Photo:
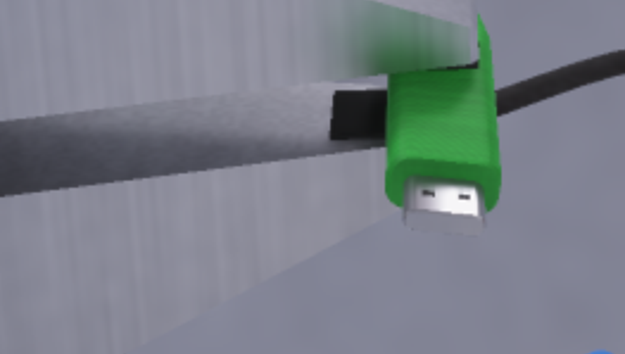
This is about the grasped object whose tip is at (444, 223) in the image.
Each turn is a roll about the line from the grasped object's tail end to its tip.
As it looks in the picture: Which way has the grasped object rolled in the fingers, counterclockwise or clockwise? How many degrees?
9° clockwise
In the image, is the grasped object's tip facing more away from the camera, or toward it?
Toward
